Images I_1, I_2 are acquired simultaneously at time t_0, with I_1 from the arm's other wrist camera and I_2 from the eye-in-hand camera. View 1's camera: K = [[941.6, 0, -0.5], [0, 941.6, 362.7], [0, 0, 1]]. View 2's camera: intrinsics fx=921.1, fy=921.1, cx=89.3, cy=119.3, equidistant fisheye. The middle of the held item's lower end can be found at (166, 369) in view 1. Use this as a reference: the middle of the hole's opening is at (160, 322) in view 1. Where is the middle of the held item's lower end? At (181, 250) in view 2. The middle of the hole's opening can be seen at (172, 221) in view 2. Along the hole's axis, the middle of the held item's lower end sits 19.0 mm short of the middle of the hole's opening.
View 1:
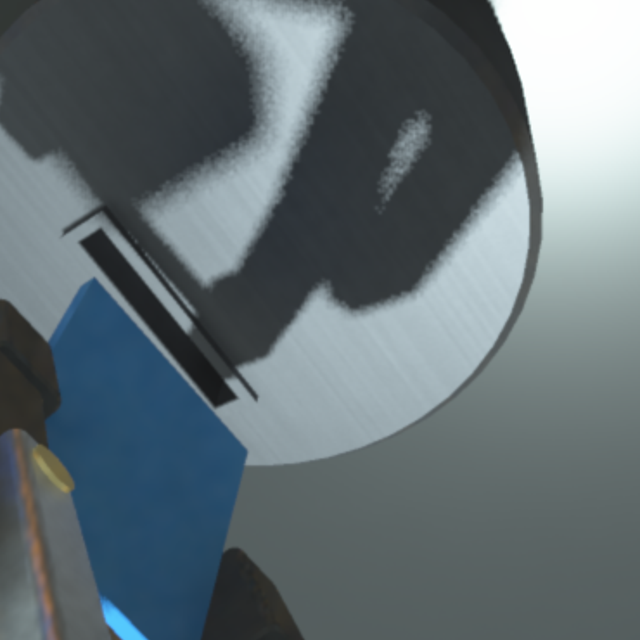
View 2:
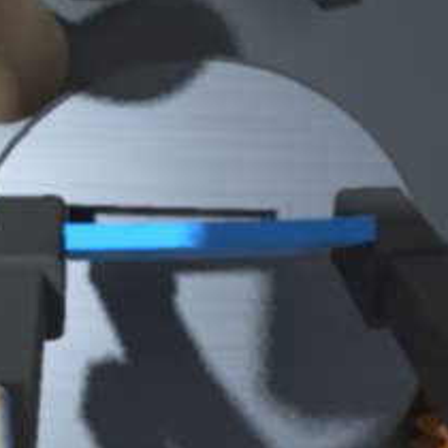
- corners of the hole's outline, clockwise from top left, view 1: (78, 242), (100, 228), (238, 398), (214, 408)
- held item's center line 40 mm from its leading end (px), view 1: (97, 543)
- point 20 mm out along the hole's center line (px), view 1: (133, 387)
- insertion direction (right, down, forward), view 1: [0.35, -0.57, 0.74]
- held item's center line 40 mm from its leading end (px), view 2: (215, 237)
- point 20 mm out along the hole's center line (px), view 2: (182, 212)
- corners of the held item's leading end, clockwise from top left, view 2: (68, 243), (290, 238), (290, 255), (68, 261)
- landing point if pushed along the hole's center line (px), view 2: (171, 254)
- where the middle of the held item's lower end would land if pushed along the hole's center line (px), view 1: (189, 307)
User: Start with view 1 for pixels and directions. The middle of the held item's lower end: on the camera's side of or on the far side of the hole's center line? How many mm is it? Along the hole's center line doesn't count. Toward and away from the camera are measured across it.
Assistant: camera's side, 5 mm
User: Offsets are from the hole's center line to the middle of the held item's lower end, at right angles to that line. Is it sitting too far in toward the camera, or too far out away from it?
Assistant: Too far in toward the camera
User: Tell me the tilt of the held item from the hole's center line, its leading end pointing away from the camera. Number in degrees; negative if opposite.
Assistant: 1
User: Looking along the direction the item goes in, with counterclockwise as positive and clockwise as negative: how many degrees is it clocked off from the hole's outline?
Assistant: 3°
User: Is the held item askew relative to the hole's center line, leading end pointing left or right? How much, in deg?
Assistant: right, 1 deg
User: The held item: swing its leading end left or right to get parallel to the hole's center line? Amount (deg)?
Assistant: left, 1 deg
